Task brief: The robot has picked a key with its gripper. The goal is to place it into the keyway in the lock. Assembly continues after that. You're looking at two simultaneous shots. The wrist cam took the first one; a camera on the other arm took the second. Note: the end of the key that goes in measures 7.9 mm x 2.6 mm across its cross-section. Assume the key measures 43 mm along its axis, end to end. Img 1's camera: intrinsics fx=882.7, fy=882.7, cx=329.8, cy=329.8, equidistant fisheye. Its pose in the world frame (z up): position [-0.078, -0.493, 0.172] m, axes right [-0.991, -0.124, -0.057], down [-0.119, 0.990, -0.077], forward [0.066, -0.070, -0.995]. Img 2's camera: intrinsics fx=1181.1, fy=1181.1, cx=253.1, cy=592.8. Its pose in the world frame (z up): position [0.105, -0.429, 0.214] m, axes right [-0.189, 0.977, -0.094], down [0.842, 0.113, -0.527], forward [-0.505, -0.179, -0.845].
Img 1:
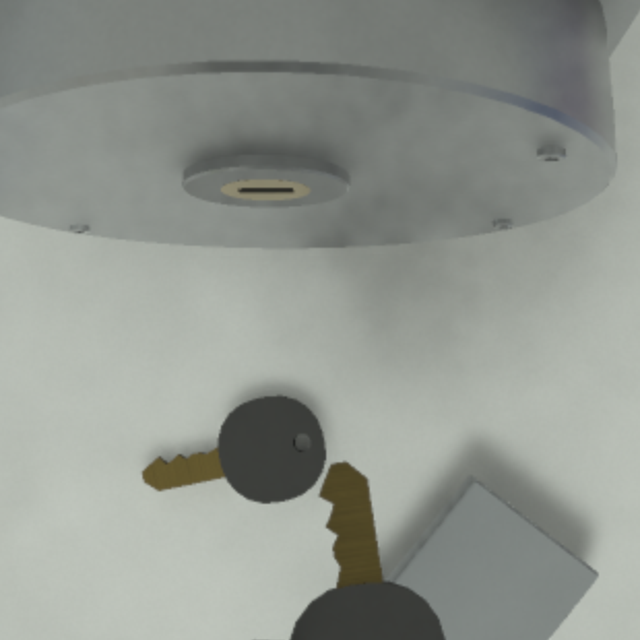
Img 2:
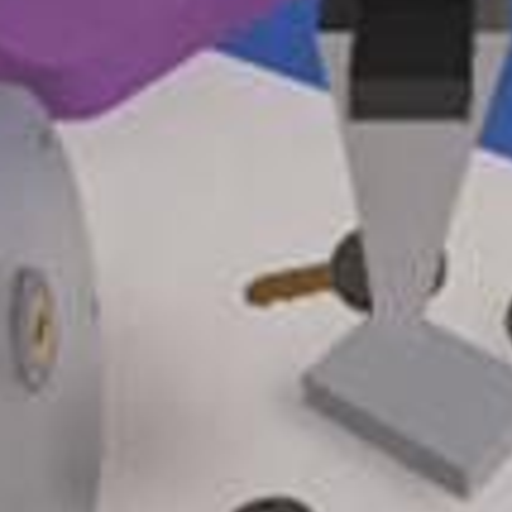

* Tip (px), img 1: (339, 462)
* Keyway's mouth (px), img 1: (265, 190)
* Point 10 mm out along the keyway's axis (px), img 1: (264, 254)
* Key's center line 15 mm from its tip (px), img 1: (353, 559)
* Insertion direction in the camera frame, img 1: [0.00, -1.00, 0.08]
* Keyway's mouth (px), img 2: (40, 329)
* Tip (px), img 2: (244, 296)
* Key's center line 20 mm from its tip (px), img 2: (338, 276)
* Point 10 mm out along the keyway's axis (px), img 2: (87, 328)
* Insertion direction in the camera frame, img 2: [-0.99, -0.01, 0.12]
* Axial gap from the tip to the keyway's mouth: 41.7 mm
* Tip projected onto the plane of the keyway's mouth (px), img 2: (51, 300)
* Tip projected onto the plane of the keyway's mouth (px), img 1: (339, 193)
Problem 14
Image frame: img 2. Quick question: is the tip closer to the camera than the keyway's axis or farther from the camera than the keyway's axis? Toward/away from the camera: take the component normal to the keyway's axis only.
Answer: Farther
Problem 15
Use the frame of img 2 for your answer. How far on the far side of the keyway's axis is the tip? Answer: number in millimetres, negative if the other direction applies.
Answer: 10.0
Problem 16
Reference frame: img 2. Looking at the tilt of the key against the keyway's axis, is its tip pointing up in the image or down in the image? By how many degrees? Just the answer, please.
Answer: 10° down
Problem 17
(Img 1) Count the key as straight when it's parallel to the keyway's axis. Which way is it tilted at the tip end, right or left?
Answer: left
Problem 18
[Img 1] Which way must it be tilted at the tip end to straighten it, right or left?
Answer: right
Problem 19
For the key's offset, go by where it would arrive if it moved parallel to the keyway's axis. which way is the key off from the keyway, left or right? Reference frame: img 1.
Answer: right
